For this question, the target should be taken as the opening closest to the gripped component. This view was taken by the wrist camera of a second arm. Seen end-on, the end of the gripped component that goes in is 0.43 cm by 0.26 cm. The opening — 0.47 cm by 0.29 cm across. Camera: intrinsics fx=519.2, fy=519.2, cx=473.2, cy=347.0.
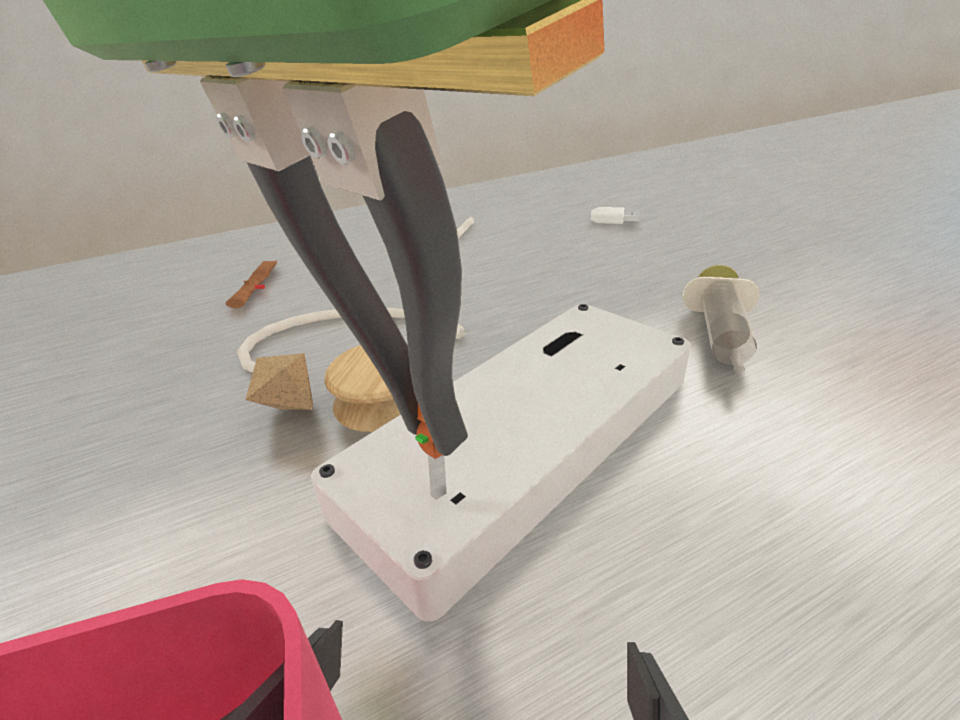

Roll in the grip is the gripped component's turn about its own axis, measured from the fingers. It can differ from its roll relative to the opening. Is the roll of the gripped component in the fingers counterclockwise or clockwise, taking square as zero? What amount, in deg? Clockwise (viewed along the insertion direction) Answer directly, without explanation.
0°
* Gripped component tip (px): (438, 495)
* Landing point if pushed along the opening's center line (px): (439, 501)
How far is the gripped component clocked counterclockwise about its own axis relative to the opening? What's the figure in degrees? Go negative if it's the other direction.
0
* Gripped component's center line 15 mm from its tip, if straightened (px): (434, 460)
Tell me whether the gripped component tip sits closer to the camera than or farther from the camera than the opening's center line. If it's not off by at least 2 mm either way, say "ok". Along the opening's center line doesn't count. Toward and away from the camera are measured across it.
ok
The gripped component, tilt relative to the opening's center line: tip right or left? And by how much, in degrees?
Left, 3°
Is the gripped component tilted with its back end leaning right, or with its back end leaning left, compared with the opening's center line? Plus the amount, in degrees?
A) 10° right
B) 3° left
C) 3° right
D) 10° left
C
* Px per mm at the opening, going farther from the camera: 2.5
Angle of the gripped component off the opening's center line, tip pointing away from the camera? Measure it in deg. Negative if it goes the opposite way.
-11
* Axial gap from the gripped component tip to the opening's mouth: 3 mm
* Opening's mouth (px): (458, 498)
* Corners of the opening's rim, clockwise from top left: (449, 500), (460, 491), (466, 496), (455, 505)
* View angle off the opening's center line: 41°
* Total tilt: 11°
